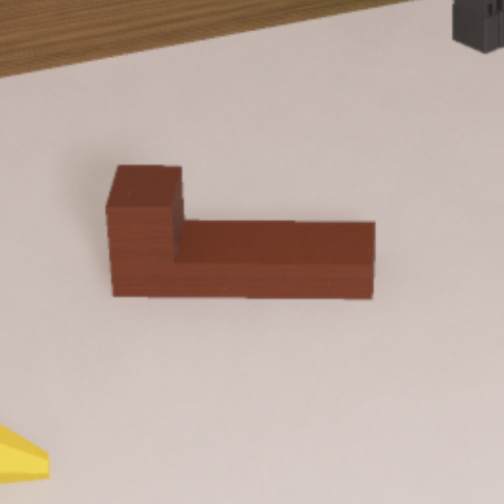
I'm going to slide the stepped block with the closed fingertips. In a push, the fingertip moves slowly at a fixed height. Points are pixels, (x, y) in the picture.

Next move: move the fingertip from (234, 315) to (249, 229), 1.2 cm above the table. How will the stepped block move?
It slides, and turns counterclockwise by about 50° (seen from above).
